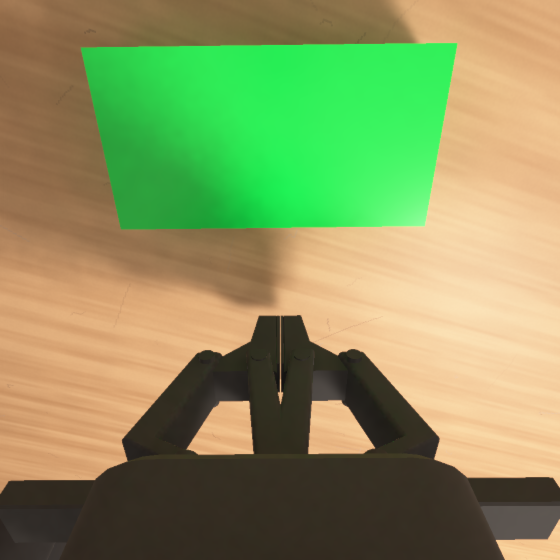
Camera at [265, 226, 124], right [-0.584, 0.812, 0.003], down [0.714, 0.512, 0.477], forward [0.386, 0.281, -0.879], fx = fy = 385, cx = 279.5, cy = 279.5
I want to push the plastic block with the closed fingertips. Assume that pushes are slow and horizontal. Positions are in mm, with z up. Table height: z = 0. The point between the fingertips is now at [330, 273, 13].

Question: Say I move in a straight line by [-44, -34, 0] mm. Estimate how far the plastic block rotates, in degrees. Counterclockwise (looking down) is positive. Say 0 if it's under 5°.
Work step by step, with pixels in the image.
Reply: The push goes from [280, 329] to [274, 170].
In the image, it goes mostly up.
The center of mass is at [271, 138].
The push's line passes through the center of mass.
Pushing up, through the center of mass, slides it with almost no turn.
Answer: 0

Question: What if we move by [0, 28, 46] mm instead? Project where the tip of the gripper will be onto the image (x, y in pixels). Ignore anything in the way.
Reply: [364, 479]

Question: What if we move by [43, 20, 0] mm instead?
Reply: [258, 420]
